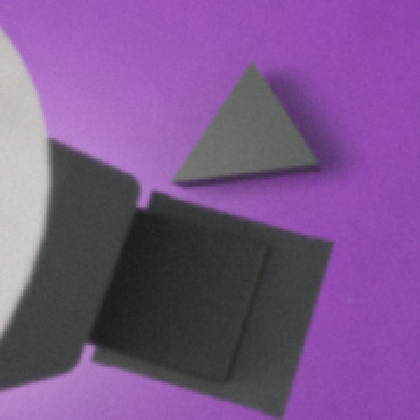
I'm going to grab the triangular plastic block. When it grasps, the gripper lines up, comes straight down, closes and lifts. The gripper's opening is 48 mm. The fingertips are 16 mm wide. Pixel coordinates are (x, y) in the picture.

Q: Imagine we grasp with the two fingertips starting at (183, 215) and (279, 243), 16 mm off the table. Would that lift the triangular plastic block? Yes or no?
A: No
